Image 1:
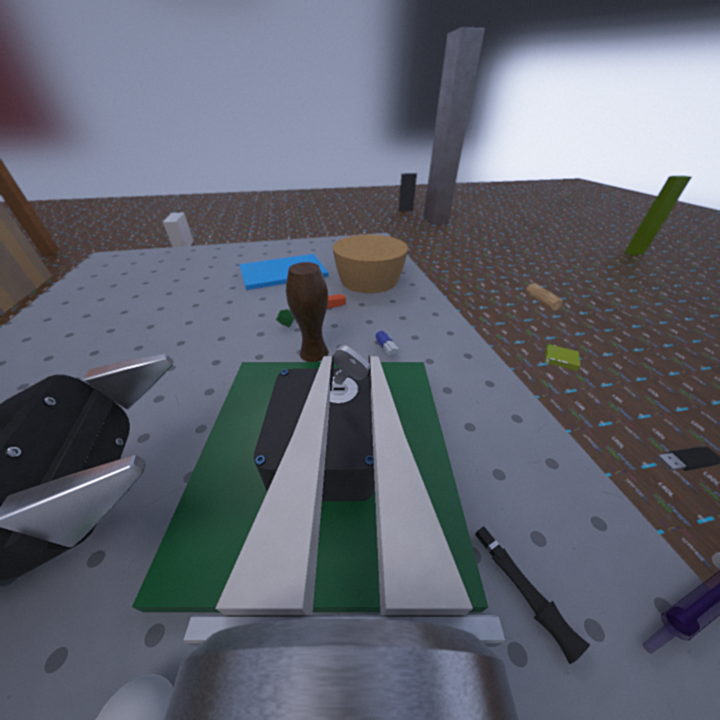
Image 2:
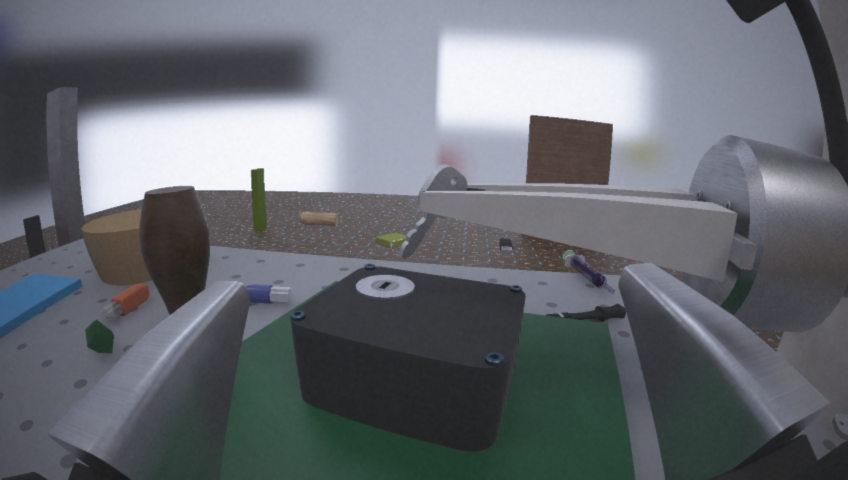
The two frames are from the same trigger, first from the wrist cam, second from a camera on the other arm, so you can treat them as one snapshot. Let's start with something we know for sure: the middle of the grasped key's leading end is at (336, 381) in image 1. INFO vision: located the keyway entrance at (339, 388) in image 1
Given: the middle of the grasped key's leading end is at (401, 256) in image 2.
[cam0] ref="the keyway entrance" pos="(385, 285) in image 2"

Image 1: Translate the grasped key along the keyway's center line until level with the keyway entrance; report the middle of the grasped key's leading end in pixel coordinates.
(337, 397)
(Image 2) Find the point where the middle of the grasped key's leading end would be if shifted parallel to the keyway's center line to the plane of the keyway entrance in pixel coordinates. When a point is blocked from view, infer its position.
(401, 288)
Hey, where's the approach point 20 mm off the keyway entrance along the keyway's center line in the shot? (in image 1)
(337, 368)
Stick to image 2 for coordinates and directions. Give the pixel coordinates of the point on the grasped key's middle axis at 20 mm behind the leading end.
(425, 219)
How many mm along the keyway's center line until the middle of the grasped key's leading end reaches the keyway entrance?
16 mm
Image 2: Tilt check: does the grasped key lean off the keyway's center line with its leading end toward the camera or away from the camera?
toward
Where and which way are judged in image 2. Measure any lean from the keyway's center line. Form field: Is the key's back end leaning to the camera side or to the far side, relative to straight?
The back end leans 7° to the far side.
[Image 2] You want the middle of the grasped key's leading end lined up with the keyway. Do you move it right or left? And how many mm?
8 mm left
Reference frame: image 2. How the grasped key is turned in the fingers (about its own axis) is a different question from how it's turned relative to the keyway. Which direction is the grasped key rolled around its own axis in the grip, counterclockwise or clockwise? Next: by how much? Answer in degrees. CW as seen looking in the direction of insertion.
34° clockwise
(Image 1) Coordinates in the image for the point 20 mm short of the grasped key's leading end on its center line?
(344, 371)
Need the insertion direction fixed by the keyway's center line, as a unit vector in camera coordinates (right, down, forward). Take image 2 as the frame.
[-0.03, 0.96, 0.27]
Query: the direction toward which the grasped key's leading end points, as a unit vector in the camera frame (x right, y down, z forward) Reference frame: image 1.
[-0.31, 0.35, 0.88]
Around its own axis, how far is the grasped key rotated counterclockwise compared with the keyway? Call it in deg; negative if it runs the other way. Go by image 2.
-29
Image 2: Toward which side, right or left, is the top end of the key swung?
right
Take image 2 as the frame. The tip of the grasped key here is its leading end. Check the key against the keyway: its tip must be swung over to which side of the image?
Right
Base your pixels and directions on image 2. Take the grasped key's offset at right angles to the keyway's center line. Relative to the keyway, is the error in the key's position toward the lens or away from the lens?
Toward the lens
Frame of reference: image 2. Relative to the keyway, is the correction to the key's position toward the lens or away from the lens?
Away from the lens
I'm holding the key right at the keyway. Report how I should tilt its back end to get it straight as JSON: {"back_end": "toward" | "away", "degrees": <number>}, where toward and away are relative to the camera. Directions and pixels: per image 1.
{"back_end": "away", "degrees": 29}
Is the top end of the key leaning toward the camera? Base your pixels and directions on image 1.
Yes
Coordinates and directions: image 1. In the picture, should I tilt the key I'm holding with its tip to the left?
No
